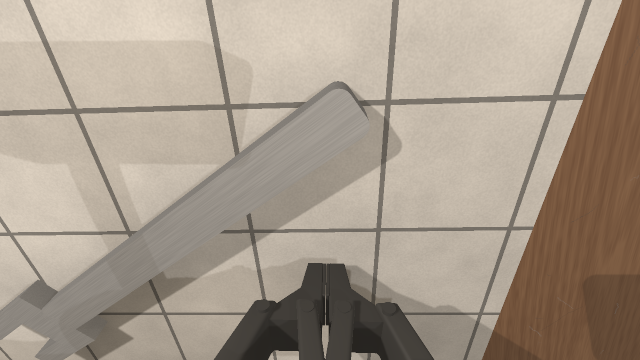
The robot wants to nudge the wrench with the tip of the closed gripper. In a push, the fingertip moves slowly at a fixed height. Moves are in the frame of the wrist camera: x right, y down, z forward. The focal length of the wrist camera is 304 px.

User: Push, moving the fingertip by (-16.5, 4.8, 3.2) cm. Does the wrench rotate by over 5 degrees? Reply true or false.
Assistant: true
